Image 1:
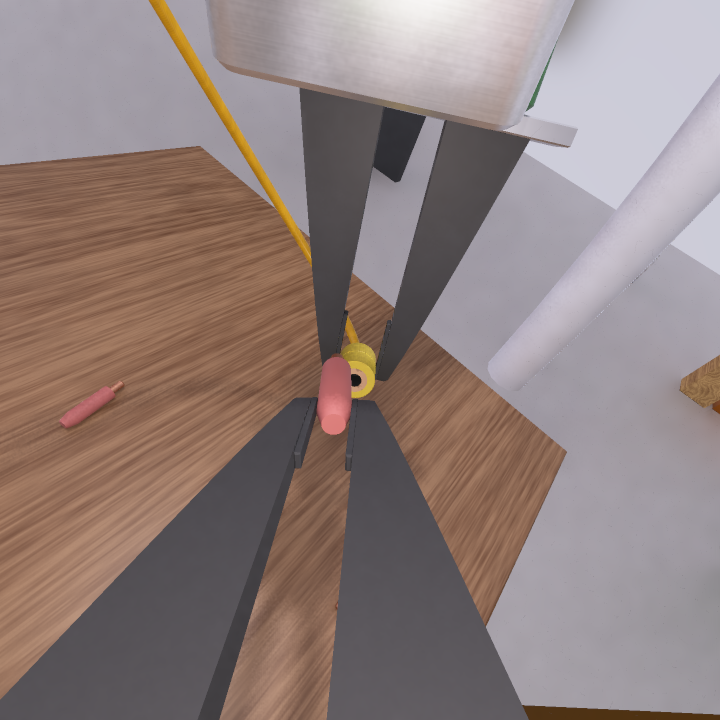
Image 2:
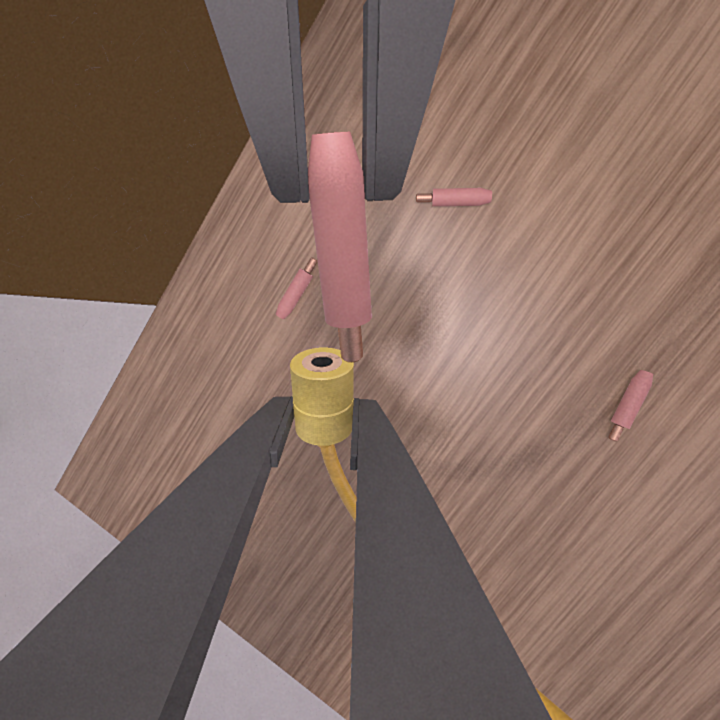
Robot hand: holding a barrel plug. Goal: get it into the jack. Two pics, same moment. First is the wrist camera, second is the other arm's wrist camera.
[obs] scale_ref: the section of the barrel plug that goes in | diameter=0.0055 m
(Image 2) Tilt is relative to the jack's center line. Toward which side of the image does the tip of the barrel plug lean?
Right
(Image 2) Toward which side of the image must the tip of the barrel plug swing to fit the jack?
Left
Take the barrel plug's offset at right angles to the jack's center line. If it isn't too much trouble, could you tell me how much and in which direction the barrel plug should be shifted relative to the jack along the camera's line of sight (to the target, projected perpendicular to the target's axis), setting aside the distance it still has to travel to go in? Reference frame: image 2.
12.4 mm away from the camera
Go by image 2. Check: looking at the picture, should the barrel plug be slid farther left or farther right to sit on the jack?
Farther left
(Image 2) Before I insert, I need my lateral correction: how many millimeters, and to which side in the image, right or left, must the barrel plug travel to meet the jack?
8.0 mm, left
